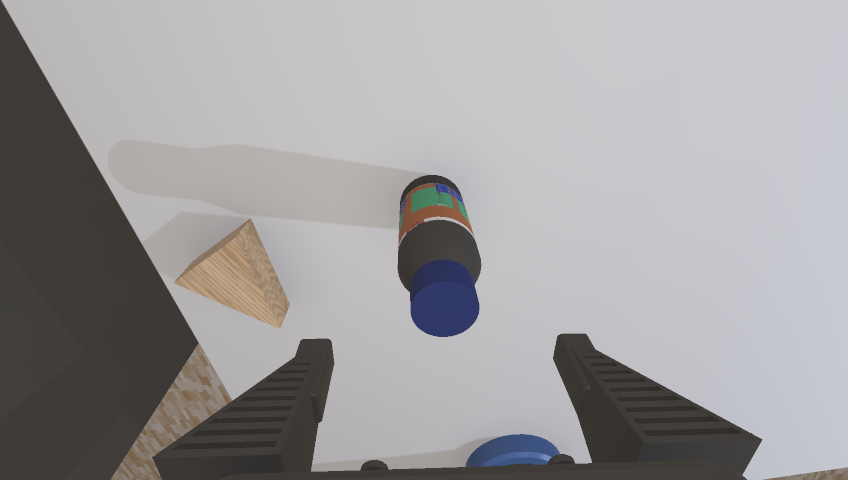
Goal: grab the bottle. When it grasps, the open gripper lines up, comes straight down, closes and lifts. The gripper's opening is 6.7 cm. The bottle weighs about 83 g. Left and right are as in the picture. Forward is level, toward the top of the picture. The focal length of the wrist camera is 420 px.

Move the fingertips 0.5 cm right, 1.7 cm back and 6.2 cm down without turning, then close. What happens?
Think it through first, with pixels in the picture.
Open fingertips: (369, 283) and (517, 281)
Their height above the table: 8.7 cm
Way in: clear.
The fingers overlap it by 2.3 cm from their tips.
Width at the pads: 3.0 cm
Once gripped, the pads press on it about 25° from head-on.
Weight: about 83 g
Center of mass: (436, 240), 0.2 cm horizontally from the middle of where it's gripped
The pads can hold that.
Answer: It's held firmly, and lifts cleanly.

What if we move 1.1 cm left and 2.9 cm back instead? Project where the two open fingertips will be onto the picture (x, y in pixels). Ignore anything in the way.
(308, 419) and (509, 413)

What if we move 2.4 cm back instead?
(340, 406) and (544, 401)

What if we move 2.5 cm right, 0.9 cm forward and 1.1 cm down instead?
(417, 303) and (625, 299)

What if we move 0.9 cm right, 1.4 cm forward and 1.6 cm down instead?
(366, 281) and (574, 278)
